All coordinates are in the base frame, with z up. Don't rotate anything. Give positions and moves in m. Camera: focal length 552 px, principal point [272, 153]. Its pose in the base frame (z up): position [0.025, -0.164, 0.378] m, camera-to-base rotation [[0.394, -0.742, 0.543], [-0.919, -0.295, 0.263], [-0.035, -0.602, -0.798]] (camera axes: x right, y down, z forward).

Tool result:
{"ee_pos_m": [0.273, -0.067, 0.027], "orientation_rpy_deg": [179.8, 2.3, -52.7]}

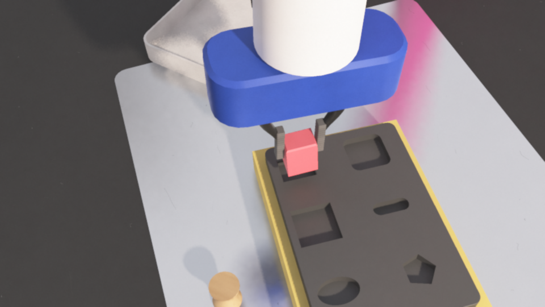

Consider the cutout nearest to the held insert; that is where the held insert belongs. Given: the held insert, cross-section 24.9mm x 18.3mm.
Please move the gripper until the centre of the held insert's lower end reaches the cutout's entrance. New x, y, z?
[0.277, -0.062, 0.016]
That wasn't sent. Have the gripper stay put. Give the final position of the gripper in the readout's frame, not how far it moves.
[0.273, -0.067, 0.027]
